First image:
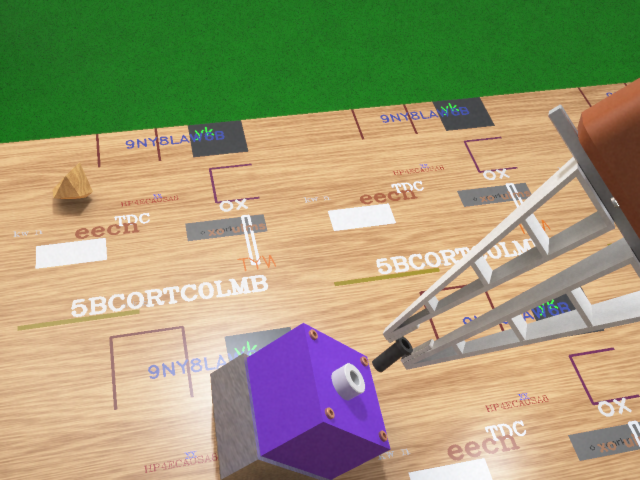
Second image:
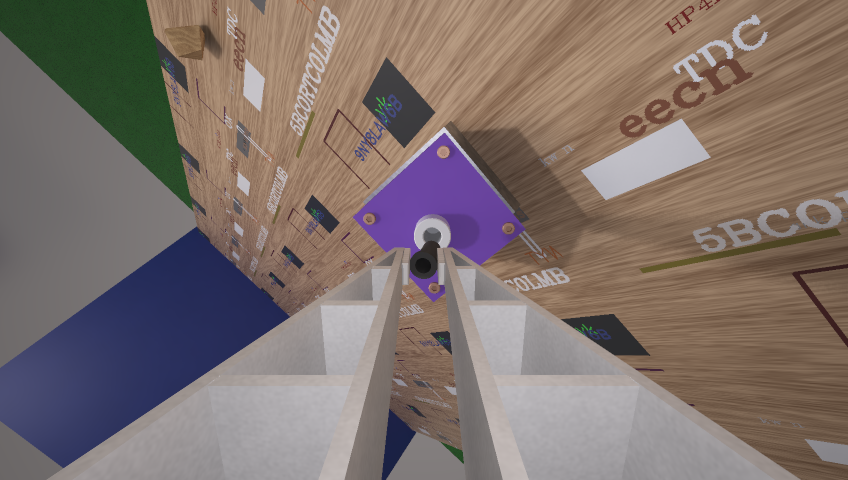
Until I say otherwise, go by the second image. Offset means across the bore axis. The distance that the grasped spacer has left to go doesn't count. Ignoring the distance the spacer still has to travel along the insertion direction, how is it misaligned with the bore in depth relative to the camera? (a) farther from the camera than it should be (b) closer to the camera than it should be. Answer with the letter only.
a

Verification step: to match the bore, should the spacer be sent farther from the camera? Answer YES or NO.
NO

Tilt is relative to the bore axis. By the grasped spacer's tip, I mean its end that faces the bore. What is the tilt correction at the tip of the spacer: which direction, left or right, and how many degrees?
Left, 8°

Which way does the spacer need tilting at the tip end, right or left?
Left
